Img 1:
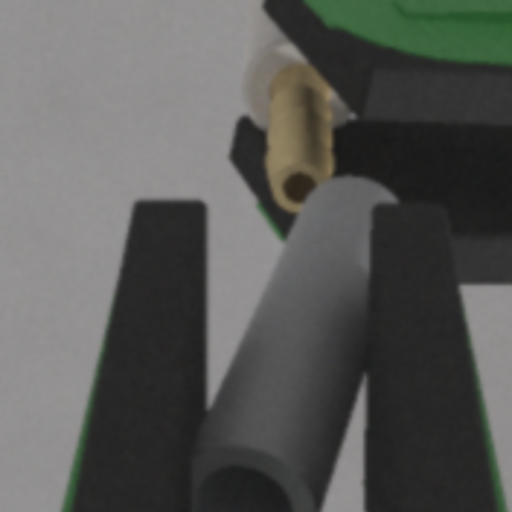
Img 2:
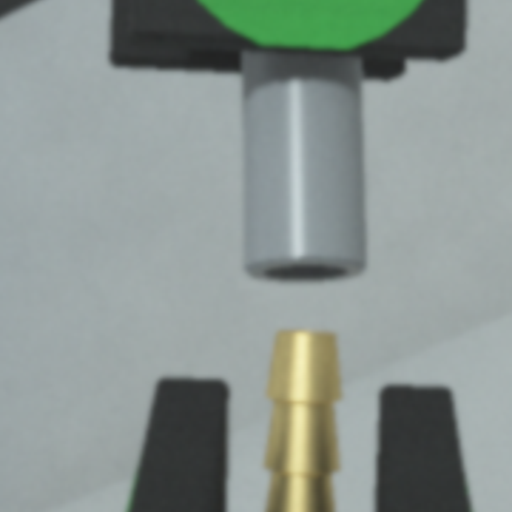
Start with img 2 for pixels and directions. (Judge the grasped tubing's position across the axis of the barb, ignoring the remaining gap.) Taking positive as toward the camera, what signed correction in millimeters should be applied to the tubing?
-4.5 mm

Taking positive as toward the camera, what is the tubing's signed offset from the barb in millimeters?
+4.5 mm

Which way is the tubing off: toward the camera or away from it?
Toward the camera, 4.5 mm.

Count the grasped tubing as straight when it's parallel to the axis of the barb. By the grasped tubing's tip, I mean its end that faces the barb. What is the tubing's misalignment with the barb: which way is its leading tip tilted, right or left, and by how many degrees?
Right, 2.8 degrees

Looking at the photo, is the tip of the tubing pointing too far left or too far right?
It's pointing too far right.

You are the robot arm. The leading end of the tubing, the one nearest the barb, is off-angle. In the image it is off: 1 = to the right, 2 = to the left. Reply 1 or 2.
1

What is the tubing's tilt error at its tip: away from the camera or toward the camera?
The tip is off by 11.6° toward the camera.
